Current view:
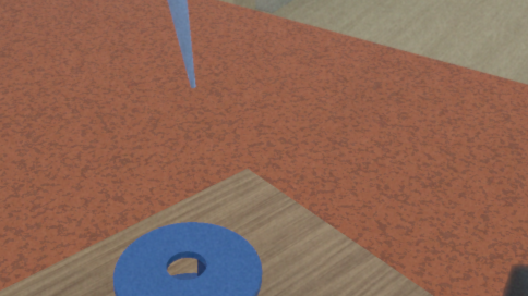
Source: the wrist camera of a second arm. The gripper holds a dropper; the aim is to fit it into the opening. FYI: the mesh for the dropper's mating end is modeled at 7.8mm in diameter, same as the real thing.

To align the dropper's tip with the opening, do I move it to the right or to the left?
Left
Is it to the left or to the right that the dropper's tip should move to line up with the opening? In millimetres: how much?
3.5 mm left
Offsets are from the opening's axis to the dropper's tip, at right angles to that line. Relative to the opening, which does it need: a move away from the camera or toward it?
toward
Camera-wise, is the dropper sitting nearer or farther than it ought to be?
farther
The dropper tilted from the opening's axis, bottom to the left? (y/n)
No
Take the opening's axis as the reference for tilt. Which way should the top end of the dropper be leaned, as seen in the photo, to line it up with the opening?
Right
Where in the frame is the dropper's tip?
(193, 86)
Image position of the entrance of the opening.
(186, 265)
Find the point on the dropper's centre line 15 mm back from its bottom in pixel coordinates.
(185, 45)
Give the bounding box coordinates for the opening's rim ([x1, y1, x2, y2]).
[166, 251, 206, 279]
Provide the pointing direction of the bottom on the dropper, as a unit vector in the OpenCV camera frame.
[0.10, 0.86, 0.50]
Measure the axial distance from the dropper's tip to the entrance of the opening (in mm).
64.6
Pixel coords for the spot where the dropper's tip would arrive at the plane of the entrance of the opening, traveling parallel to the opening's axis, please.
(195, 243)
